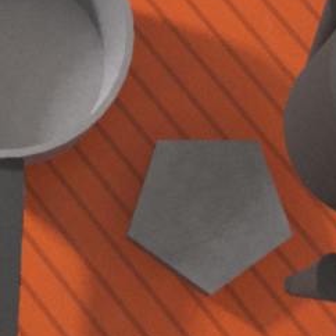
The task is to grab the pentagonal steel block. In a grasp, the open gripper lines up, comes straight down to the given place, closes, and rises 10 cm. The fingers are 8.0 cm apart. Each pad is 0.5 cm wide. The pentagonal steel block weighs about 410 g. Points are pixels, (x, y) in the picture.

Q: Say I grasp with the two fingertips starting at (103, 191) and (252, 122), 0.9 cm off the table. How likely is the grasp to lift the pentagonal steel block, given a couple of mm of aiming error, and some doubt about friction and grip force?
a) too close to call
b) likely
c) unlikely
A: c
